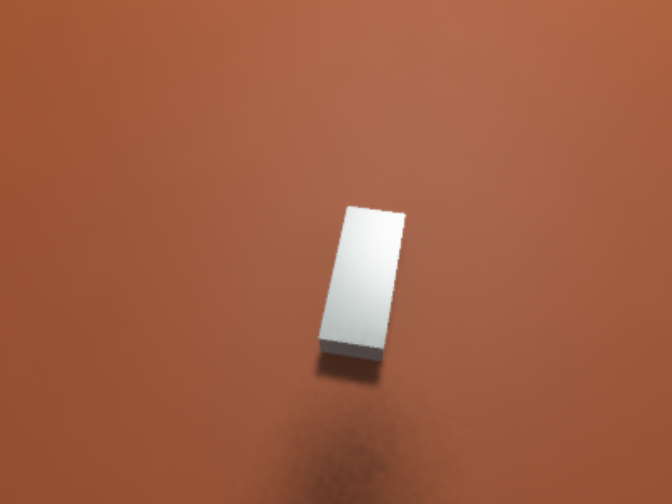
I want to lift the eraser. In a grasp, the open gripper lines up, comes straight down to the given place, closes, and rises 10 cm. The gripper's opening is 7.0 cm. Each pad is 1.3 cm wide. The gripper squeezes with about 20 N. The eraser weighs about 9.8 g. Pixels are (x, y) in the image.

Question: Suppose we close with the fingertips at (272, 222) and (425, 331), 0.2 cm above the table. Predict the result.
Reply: It's held firmly, and lifts cleanly.
